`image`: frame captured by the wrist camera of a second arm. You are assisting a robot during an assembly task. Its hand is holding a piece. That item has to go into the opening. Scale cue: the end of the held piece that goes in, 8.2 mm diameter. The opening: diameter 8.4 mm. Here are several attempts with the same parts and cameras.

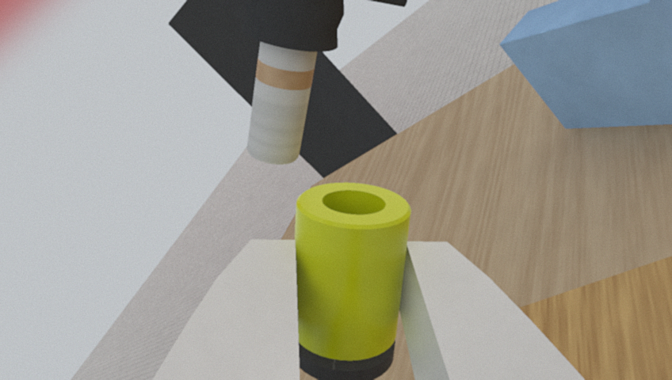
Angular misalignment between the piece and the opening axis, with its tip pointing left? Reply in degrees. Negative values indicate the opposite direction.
7
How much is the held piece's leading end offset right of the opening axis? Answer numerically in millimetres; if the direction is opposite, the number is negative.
-11.9
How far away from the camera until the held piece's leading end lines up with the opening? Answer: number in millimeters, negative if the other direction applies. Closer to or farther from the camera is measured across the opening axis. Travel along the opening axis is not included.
-16.6
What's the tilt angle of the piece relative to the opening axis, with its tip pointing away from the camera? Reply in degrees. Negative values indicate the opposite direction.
7
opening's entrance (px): [353, 201]

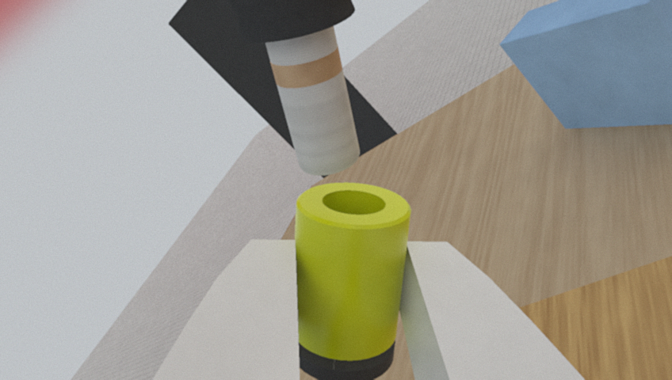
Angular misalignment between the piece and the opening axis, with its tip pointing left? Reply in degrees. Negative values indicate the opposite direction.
-15
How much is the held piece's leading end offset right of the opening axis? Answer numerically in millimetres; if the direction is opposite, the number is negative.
-3.5
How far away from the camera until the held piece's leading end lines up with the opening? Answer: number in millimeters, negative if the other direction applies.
-2.2
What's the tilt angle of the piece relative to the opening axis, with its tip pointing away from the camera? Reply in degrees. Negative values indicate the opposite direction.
11
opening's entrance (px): [353, 201]

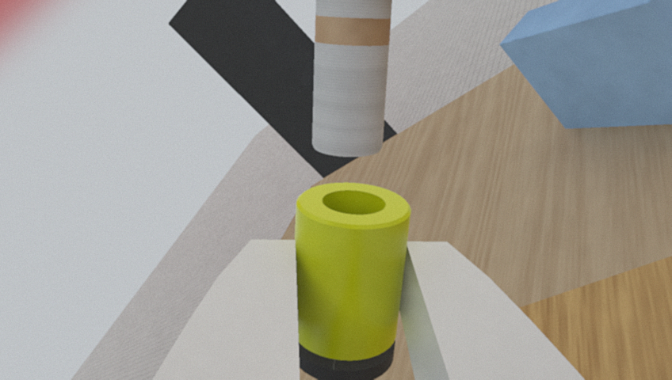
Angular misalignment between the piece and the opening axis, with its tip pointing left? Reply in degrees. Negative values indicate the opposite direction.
-1
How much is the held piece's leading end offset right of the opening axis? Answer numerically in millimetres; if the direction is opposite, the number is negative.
-1.3
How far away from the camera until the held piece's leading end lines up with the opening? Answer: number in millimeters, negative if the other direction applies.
4.9
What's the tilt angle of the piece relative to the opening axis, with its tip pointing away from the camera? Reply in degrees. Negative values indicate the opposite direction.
-2
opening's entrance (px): [353, 201]

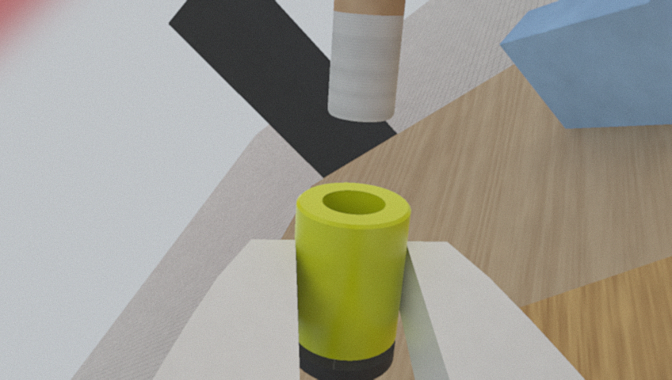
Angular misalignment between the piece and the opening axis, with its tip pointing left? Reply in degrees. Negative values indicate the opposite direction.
0
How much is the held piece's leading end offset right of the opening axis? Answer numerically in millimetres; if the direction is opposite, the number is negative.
0.0
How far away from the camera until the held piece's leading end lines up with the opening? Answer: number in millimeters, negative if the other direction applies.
0.0
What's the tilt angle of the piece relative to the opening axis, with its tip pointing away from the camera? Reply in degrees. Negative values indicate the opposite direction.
0
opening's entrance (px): [353, 201]

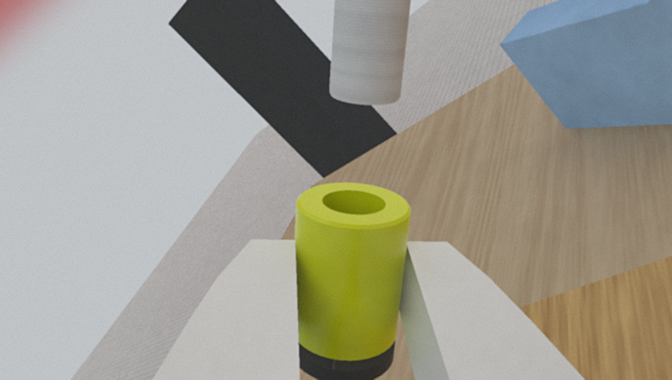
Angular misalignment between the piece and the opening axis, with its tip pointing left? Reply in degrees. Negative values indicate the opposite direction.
0
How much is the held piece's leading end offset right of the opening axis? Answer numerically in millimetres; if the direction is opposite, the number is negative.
0.3
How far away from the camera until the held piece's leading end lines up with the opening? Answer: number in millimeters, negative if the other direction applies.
3.7
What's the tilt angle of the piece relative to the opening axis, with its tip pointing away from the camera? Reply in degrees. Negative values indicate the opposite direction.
2
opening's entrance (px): [353, 201]

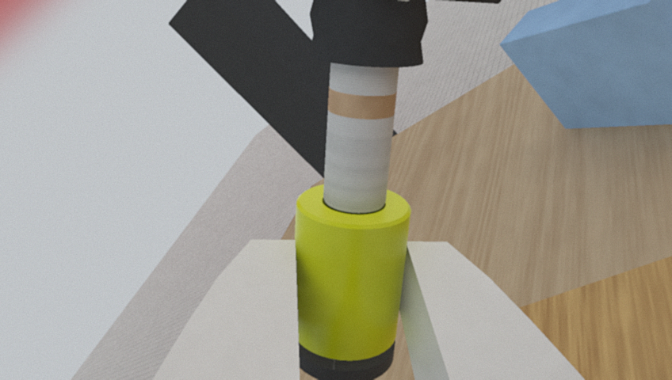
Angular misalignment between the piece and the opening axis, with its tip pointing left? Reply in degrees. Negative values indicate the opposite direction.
0
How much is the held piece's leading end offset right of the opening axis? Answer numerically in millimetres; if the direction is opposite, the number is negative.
0.0
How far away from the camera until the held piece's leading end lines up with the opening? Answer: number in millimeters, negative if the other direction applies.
0.0
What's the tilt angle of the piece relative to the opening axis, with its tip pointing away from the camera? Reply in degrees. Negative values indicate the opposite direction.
0
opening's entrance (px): [353, 201]

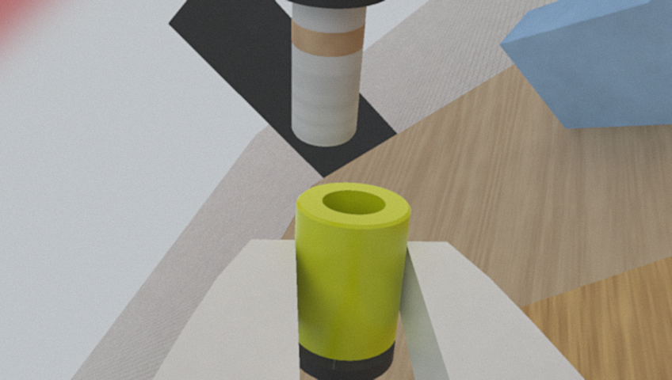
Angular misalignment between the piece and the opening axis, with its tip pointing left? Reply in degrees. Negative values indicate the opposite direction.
0
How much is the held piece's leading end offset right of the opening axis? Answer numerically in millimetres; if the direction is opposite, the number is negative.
-4.5
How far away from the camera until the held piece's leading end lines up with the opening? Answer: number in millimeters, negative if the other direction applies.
-1.7
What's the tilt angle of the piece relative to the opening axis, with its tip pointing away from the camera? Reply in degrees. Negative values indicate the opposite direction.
18
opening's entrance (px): [353, 201]

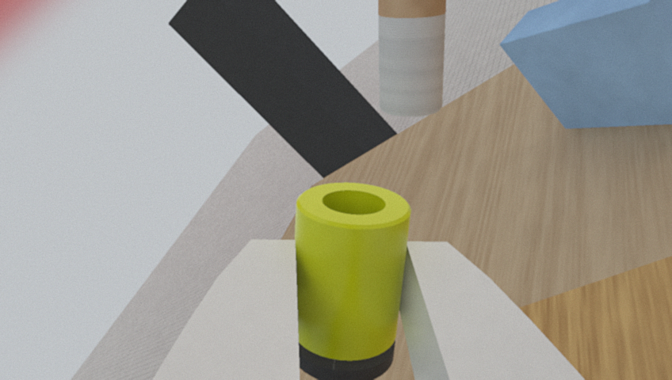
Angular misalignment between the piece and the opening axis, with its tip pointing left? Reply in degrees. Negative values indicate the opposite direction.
-6
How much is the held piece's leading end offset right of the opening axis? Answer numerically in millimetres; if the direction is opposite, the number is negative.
6.2
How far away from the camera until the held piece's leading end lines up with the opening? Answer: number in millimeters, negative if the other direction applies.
-5.4
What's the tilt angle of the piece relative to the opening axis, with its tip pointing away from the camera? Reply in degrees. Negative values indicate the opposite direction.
4
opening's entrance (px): [353, 201]
